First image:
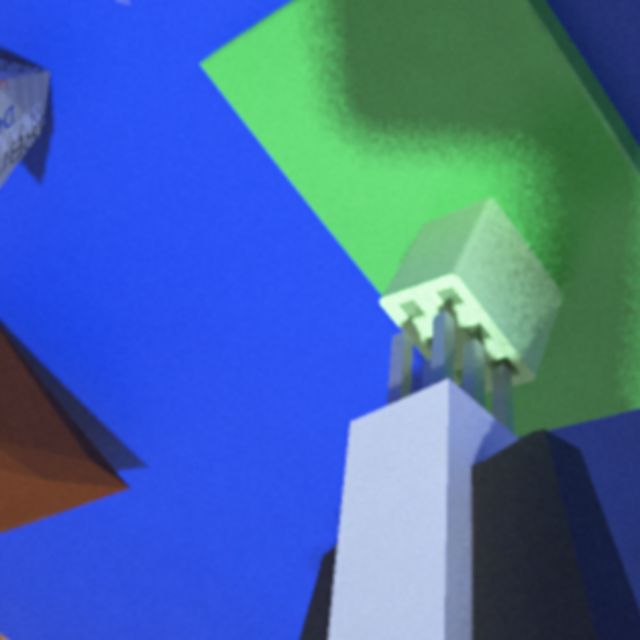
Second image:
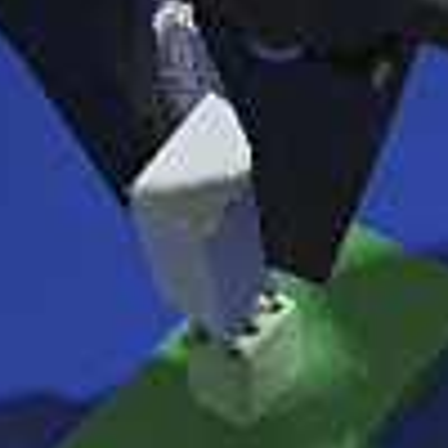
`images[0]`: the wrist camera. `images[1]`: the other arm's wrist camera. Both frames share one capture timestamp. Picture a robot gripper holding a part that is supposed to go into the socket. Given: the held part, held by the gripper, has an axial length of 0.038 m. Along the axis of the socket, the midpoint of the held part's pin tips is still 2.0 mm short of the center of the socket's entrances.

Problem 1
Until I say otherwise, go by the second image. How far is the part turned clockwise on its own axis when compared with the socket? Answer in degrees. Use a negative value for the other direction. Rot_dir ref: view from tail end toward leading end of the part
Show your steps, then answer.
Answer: Across its leading end, its midline runs from (211, 343) to (259, 282)
Matched to the socket, that would run from (211, 343) to (259, 282)
So it's rolled about 0°
=> 0
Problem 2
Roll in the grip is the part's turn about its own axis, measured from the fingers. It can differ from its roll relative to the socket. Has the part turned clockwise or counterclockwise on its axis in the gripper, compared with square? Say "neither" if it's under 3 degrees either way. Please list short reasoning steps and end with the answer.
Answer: Across its leading end, its midline runs from (211, 343) to (259, 282)
Square in the fingers, that would run from (218, 346) to (252, 278)
So it's rolled about 11° clockwise
=> clockwise
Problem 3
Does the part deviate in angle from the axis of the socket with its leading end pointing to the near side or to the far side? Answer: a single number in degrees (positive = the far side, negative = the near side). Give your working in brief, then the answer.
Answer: Leading end at (235, 312)
30 mm back along its center line: (213, 199)
If it were straight, that would be at (201, 142)
The difference has a component of 49.6 px to the near side
At about 5.51 px/mm, that's 49.6 / 5.51 = 9.0 mm
Its tail end leans asin(9.0 / 30) = 17° that way, so its leading end points to the far side
=> 17
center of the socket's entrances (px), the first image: (457, 340)
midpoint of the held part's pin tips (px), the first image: (453, 355)
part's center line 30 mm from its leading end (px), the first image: (449, 622)
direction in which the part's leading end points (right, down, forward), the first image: [0.02, -0.58, 0.81]
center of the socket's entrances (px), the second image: (238, 321)
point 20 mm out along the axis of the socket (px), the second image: (216, 214)
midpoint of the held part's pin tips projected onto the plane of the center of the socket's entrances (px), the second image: (237, 322)
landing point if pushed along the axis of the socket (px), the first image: (459, 341)
